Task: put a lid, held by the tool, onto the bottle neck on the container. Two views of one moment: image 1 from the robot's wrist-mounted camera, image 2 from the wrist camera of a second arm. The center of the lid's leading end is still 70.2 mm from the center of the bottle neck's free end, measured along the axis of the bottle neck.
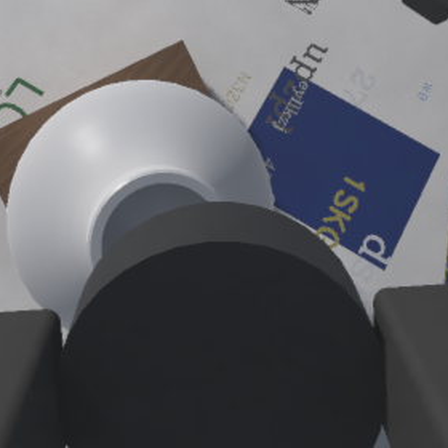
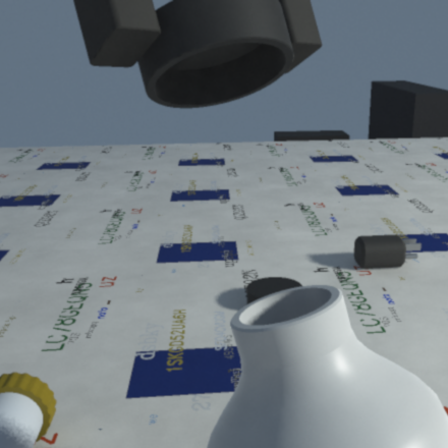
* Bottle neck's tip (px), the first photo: (163, 244)
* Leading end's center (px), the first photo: (219, 338)
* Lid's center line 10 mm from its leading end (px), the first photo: (221, 379)
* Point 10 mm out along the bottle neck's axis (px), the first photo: (168, 253)
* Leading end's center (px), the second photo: (220, 77)
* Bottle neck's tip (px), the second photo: (285, 305)
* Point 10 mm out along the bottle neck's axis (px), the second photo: (276, 275)
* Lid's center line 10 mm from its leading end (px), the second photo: (211, 43)
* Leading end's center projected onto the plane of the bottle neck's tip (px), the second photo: (285, 305)
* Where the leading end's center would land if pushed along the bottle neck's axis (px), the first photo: (163, 243)
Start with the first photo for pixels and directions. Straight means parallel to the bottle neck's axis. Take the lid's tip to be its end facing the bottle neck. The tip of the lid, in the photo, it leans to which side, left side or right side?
right
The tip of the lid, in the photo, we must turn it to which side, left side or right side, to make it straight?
left
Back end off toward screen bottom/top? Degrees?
Toward screen bottom, 13°
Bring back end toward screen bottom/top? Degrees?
Toward screen top, 13°
